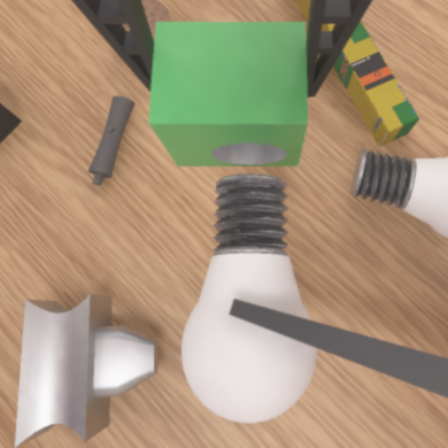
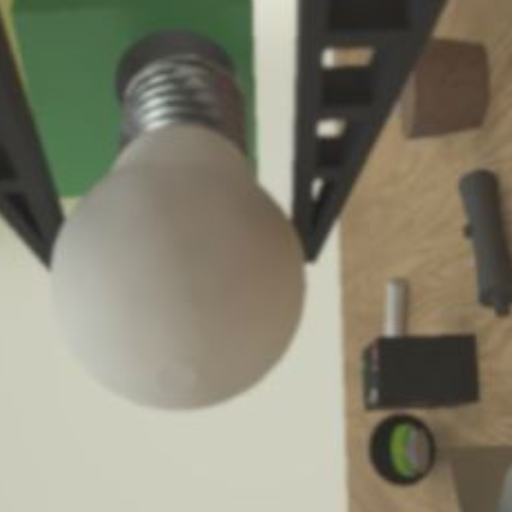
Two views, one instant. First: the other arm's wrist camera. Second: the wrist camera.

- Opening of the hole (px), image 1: (249, 154)
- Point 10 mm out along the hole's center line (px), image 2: (176, 112)
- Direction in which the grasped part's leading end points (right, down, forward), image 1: [0.00, -0.95, 0.32]
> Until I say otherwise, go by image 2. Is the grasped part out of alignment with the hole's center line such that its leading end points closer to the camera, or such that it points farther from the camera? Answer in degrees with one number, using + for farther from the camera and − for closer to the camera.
-0.1
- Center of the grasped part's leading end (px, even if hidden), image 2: (185, 107)
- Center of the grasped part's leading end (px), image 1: (251, 182)
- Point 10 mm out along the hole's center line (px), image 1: (248, 182)
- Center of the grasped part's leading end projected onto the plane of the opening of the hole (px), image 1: (251, 156)
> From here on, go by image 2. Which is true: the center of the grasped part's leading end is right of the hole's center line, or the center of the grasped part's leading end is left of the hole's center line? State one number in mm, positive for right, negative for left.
2
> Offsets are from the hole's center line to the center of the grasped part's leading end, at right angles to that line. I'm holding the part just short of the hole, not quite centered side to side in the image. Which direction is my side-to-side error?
Rightward.
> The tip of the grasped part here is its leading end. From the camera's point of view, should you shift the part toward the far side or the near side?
The far side
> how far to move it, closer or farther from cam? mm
farther, 1 mm
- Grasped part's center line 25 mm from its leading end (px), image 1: (250, 254)
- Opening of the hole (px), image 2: (177, 86)
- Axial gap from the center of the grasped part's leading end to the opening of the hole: 10 mm
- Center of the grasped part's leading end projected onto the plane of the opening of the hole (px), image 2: (185, 82)
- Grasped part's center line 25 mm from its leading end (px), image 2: (183, 180)
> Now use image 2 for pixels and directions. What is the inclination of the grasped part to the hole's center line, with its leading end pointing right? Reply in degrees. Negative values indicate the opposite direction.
1.0
